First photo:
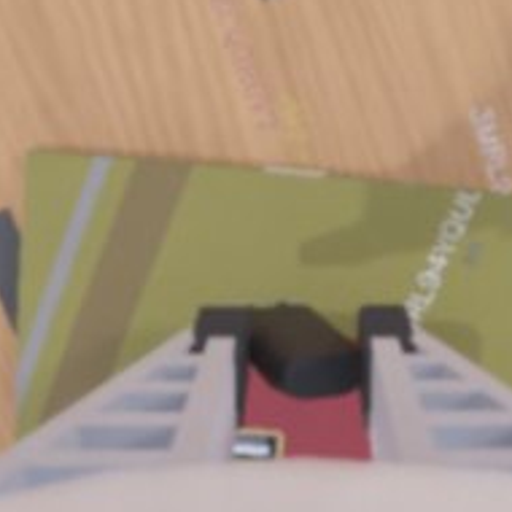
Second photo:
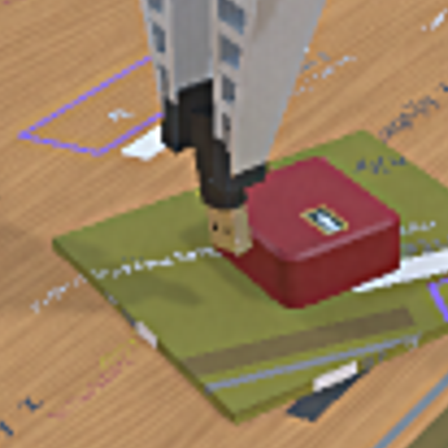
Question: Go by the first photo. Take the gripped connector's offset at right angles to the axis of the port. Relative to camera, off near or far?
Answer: Near
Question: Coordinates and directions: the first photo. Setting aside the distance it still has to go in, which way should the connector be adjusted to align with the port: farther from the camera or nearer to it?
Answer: Farther
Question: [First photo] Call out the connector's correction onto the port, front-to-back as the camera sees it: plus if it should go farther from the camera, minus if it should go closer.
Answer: +24.9 mm
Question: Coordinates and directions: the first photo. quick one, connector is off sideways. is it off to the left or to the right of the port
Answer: to the right
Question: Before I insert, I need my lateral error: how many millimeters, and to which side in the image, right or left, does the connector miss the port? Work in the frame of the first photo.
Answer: 8.6 mm, right
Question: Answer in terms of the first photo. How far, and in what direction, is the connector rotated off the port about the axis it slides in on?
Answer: 7.1 degrees counterclockwise
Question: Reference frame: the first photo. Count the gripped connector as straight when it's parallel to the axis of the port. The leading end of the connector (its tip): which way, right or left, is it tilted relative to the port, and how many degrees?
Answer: Left, 8.6°
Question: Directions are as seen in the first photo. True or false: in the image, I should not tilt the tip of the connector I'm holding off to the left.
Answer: True
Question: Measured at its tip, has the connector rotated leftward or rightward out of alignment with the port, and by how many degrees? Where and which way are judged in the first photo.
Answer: Leftward, 8.6°
